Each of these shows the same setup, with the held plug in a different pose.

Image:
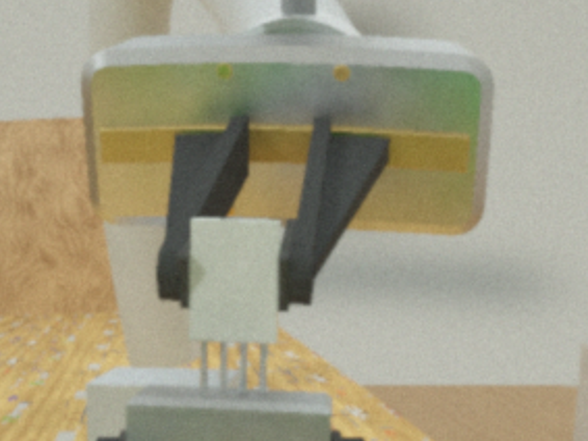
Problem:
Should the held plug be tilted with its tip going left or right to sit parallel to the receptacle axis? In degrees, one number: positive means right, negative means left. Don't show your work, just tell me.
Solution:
0
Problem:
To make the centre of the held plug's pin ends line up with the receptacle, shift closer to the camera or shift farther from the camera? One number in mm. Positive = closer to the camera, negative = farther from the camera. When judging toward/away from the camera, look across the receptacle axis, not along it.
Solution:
0.0

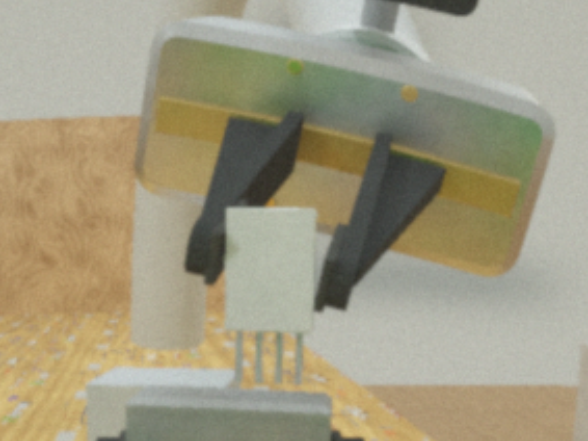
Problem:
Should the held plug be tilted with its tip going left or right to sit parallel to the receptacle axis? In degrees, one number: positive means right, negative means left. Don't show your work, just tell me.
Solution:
0
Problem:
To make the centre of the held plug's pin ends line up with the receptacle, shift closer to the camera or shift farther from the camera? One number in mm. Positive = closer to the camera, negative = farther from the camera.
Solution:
-1.5

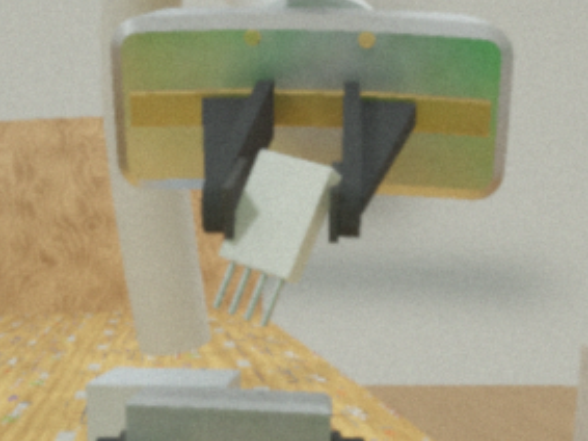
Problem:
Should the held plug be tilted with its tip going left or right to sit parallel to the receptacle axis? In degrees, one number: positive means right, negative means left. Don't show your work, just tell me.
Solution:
20
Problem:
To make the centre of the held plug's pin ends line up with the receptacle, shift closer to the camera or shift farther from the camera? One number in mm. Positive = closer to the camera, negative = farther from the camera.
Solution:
4.1

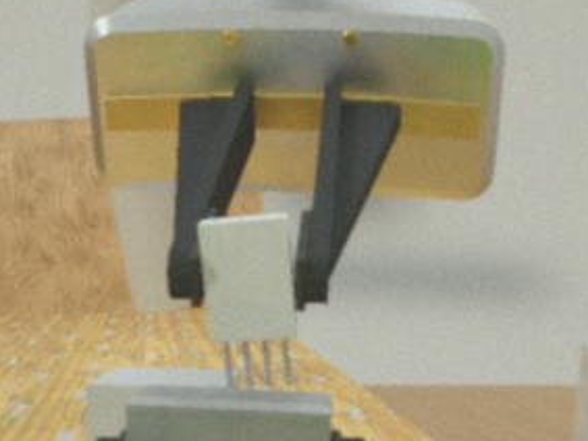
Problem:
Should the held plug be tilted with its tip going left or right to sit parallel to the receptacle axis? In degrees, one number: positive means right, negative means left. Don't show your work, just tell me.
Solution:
-7
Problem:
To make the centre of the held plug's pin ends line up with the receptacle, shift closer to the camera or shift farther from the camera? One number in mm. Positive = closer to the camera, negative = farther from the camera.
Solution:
2.6

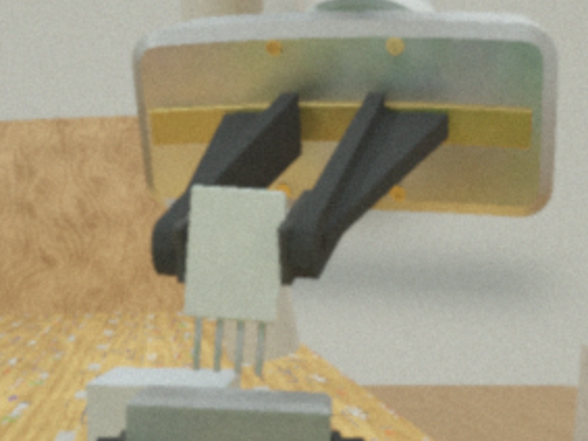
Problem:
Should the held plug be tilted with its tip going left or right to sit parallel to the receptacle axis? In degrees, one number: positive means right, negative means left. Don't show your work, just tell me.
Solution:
3
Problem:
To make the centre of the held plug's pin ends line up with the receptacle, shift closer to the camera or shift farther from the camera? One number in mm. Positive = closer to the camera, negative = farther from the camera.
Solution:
-8.3
